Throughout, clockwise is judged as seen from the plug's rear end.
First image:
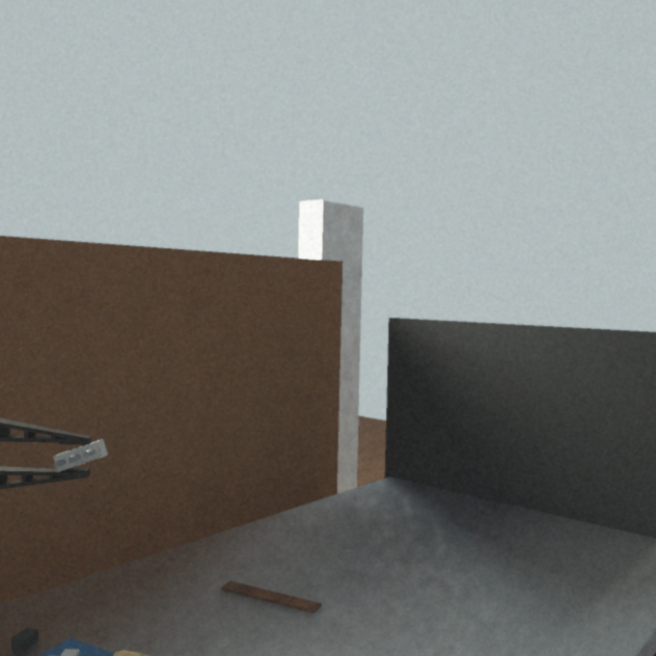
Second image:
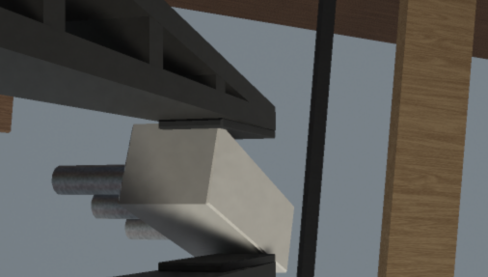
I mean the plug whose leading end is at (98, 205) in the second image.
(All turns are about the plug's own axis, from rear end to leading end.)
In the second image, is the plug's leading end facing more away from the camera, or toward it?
away
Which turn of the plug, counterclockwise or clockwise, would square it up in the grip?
counterclockwise
